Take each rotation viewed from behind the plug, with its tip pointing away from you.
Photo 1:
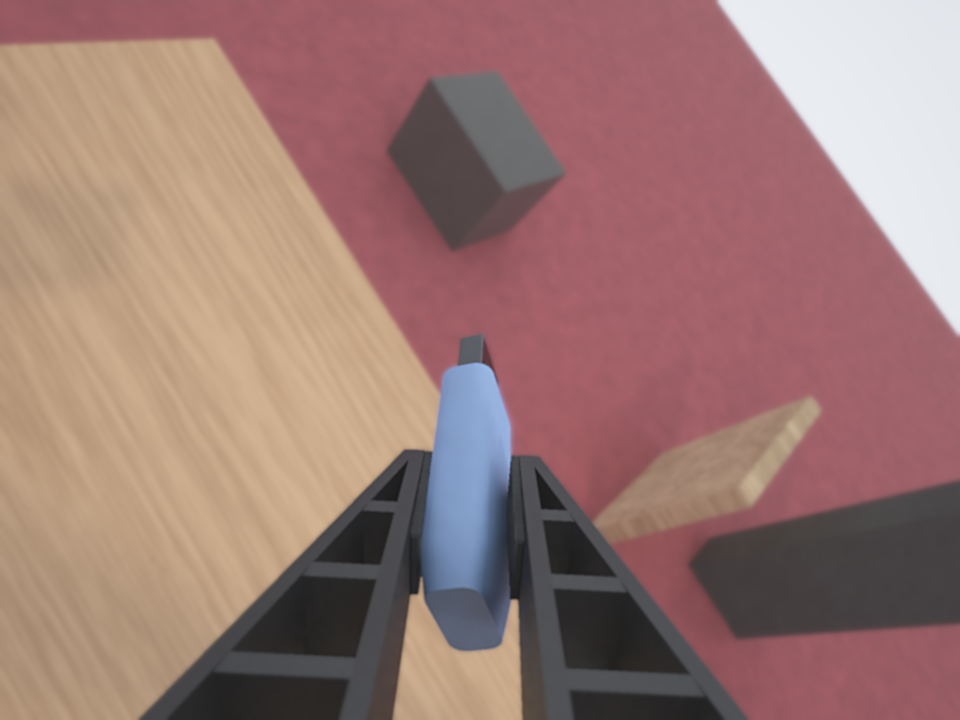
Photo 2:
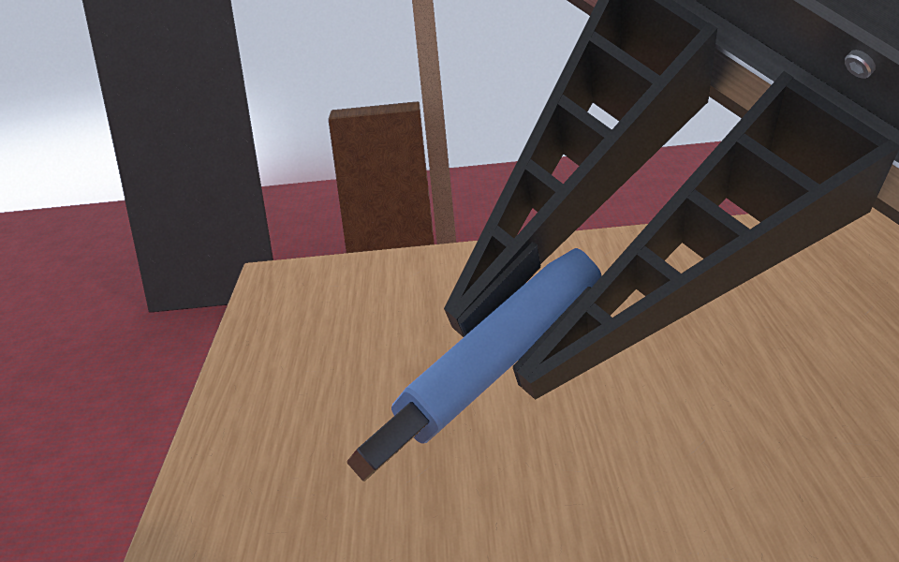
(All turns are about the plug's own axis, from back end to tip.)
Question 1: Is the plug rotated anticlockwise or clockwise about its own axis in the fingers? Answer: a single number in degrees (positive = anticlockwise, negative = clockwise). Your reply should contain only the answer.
18

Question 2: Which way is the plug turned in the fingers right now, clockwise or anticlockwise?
Anticlockwise
